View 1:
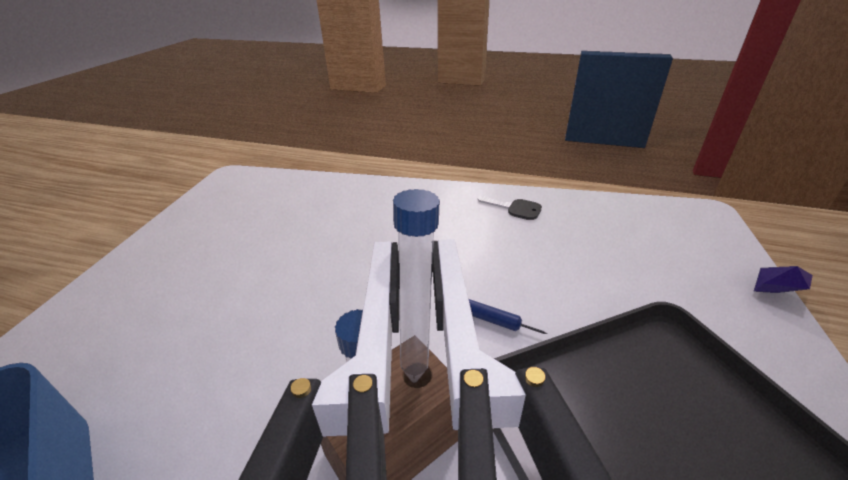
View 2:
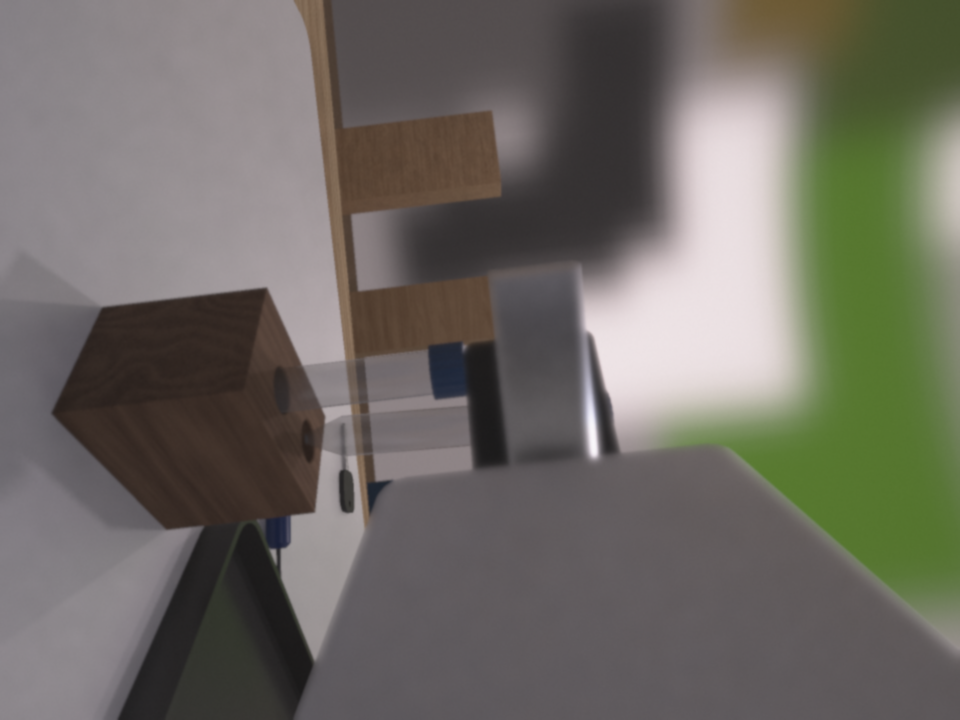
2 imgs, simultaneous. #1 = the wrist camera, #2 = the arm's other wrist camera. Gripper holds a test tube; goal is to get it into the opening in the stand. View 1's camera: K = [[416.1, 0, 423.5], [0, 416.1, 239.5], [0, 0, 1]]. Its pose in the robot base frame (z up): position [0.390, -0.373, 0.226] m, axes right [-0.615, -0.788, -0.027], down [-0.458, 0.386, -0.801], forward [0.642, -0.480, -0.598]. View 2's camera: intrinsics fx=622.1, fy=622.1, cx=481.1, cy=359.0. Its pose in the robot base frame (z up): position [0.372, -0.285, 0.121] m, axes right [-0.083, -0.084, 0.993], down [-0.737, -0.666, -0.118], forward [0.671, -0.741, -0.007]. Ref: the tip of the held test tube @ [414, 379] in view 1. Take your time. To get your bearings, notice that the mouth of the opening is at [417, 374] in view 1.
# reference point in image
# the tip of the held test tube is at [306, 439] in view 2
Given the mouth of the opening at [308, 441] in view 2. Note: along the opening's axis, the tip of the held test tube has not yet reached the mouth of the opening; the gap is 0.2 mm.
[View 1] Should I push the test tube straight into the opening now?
Not yet. Swing the test tube's tail end 3° to the left and 2° toward the viewer, pivoting on its tip. Shift the test tube 1.6 mm to the right and 2.5 mm away from the viewer. Then slide it straight in.
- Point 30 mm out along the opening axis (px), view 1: [414, 330]
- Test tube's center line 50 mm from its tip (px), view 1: [415, 295]
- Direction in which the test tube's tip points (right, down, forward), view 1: [-0.02, 0.82, 0.57]
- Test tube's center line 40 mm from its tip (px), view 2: [439, 428]
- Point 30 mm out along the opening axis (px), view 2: [406, 429]
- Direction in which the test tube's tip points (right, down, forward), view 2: [-1.00, 0.08, -0.04]
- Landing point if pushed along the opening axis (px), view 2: [305, 439]
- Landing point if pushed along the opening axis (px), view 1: [414, 379]

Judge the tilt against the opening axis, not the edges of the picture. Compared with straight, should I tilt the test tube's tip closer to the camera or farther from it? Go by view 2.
Farther from the camera.

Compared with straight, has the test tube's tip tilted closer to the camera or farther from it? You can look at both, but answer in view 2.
Closer to the camera.
